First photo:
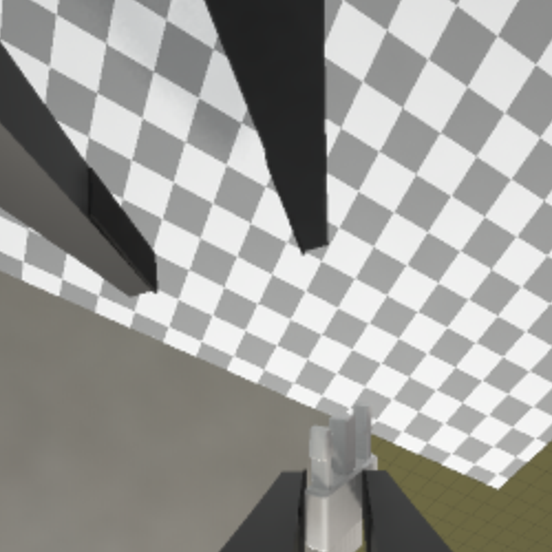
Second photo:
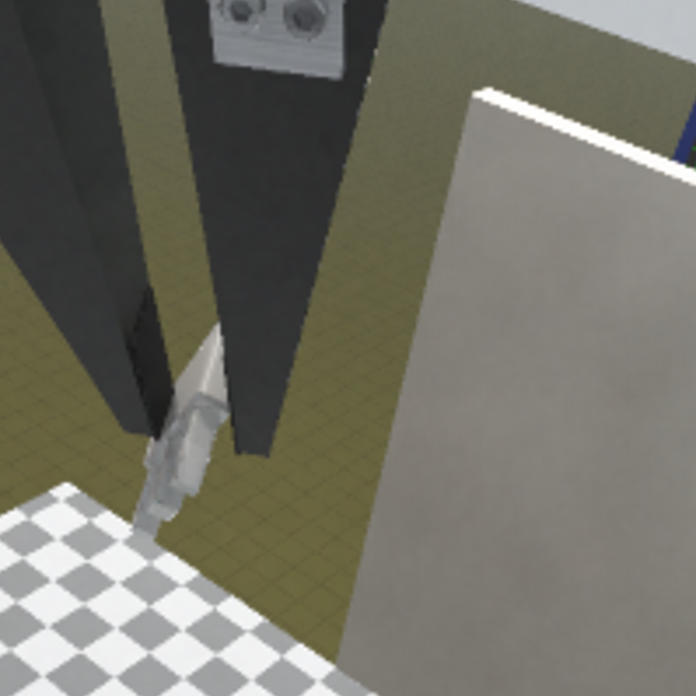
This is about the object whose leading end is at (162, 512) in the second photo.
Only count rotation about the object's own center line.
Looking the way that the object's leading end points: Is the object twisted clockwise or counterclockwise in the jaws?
counterclockwise
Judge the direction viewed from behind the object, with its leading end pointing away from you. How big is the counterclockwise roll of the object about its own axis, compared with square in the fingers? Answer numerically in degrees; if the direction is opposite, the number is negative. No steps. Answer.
30
